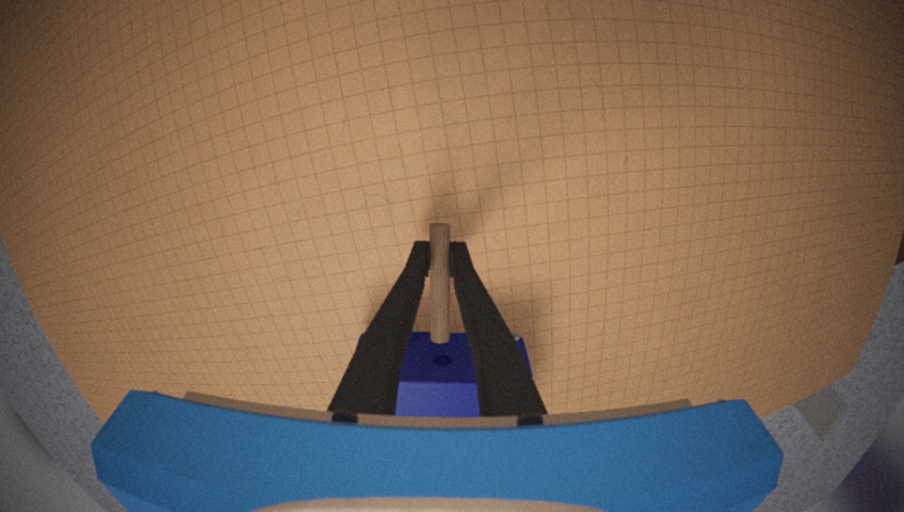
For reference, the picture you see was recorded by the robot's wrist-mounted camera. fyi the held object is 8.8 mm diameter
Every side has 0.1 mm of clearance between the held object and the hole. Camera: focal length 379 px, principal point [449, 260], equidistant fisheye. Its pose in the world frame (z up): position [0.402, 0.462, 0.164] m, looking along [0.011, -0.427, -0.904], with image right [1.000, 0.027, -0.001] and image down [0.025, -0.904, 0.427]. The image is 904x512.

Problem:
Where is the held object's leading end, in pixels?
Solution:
[440, 338]

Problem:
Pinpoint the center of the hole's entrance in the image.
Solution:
[442, 359]

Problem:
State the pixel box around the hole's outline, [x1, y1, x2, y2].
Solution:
[433, 353, 451, 365]

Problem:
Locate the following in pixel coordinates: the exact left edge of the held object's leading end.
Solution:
[430, 338]

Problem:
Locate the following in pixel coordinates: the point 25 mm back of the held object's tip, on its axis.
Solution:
[439, 288]

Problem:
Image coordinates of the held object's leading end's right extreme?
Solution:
[449, 338]

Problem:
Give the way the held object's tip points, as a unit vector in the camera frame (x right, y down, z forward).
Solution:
[0.00, 0.97, 0.26]

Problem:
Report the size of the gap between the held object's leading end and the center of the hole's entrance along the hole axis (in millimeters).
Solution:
11.4

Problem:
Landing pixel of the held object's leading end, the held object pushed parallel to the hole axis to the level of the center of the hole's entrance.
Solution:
[439, 357]

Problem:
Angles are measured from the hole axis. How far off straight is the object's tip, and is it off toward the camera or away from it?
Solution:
10°, toward the camera

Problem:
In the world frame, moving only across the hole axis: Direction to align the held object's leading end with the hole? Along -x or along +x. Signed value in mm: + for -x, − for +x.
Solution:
-1.3

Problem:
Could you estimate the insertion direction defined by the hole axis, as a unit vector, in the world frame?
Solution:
[0.00, -1.00, 0.00]

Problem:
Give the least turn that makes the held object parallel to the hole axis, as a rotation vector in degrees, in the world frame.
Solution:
[10, 0, -1]

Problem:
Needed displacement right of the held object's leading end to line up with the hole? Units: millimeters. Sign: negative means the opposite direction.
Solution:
1.3

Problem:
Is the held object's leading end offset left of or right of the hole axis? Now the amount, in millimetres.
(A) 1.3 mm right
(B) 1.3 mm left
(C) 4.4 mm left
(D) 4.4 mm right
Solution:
B

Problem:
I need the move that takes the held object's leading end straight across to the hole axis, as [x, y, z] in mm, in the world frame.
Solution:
[1.3, 0.0, 1.1]

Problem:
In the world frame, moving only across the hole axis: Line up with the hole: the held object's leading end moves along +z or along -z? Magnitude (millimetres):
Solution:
1.1 mm +z

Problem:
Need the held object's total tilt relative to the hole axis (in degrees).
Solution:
10

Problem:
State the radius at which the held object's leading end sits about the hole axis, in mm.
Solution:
1.7
